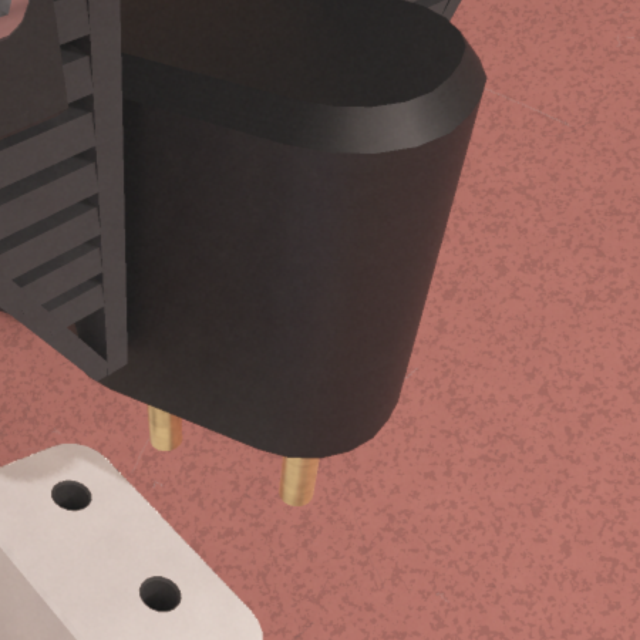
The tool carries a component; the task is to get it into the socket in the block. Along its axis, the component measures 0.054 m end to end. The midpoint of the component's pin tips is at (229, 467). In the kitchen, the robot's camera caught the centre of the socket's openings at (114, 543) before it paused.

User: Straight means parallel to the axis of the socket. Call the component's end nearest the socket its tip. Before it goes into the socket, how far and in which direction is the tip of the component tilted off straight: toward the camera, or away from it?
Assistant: 10° away from the camera

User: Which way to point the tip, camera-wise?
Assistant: Toward the camera.

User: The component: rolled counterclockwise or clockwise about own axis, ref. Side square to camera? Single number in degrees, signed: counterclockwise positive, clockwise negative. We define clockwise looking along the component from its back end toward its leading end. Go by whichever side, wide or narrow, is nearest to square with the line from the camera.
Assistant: -26

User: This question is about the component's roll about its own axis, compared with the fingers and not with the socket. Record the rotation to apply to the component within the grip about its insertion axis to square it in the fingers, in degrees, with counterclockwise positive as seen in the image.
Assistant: -19°

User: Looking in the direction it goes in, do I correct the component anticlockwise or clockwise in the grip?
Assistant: clockwise

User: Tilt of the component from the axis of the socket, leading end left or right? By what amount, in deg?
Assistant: Right, 14°

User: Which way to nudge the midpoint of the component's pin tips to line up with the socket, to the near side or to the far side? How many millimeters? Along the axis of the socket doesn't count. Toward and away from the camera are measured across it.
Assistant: Near side, 9 mm

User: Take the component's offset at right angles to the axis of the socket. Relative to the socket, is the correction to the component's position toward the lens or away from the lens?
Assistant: Toward the lens

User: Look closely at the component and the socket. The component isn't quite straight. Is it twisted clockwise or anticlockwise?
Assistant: anticlockwise

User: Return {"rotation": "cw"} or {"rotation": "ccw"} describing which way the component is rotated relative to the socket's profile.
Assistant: {"rotation": "ccw"}

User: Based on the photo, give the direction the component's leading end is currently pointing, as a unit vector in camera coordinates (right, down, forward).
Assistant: [-0.01, 0.60, 0.80]

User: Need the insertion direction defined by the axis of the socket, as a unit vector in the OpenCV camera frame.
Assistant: [-0.29, 0.66, 0.70]

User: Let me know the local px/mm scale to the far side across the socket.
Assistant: 5.9

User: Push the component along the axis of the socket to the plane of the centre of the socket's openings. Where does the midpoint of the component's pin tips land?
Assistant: (204, 523)

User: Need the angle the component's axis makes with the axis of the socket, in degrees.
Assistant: 17°
